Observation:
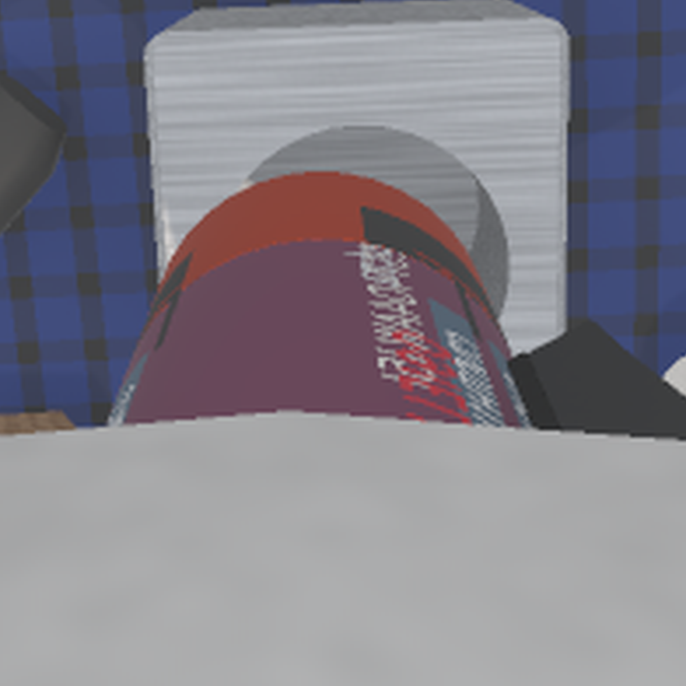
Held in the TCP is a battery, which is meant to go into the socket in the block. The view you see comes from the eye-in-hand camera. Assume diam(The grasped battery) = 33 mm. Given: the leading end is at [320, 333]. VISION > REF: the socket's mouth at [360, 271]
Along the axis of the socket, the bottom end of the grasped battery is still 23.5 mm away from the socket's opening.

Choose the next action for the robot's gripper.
Shift the battery 4.4 mm to the right. Then push it straight in.
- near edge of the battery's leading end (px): [316, 170]
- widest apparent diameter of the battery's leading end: 334 px
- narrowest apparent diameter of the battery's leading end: 313 px
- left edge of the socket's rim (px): [213, 274]
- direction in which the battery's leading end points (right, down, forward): [0.02, -0.27, 0.96]
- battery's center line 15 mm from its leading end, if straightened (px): [318, 388]
